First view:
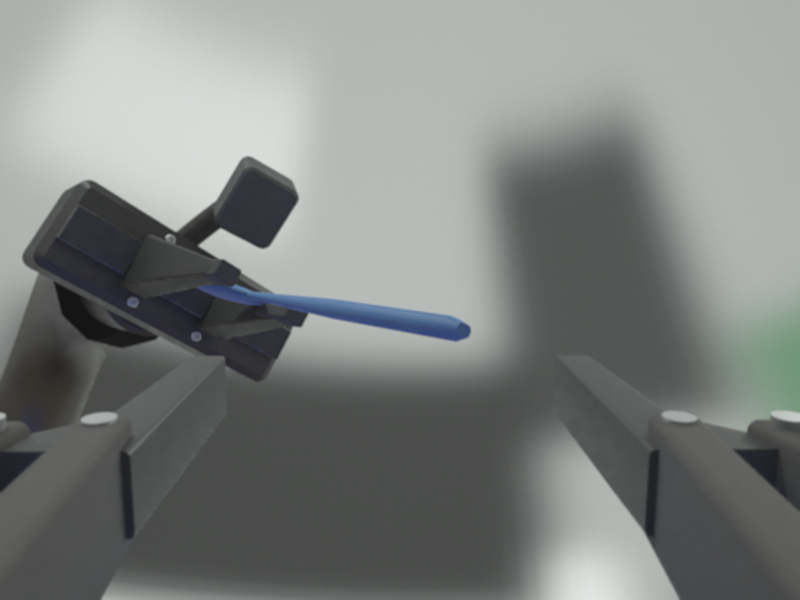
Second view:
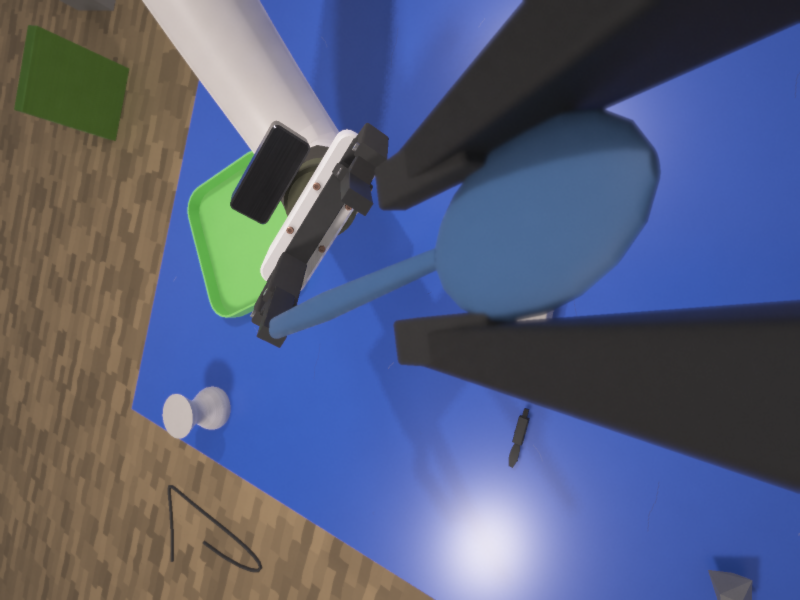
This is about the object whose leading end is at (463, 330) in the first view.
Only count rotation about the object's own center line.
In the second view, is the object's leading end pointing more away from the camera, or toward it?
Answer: away

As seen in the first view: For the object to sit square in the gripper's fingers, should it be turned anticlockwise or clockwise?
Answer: clockwise

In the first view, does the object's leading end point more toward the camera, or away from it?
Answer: toward
